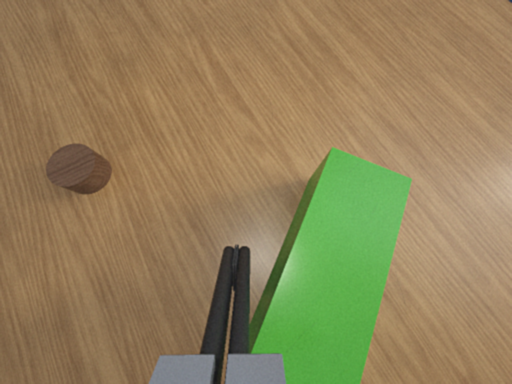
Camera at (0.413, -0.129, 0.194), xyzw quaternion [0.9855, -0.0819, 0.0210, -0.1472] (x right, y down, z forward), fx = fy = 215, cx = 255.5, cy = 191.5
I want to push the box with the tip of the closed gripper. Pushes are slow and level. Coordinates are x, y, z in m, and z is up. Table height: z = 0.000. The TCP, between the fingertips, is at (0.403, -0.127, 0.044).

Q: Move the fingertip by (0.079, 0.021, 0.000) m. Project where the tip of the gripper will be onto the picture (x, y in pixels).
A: (341, 207)

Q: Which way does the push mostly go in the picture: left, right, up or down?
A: right

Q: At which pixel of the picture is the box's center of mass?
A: (321, 263)

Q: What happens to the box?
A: It slides, and turns clockwise by about 10° (seen from above).

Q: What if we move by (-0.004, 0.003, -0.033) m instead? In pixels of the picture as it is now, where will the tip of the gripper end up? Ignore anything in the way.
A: (234, 254)

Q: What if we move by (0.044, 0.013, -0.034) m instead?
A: (289, 231)
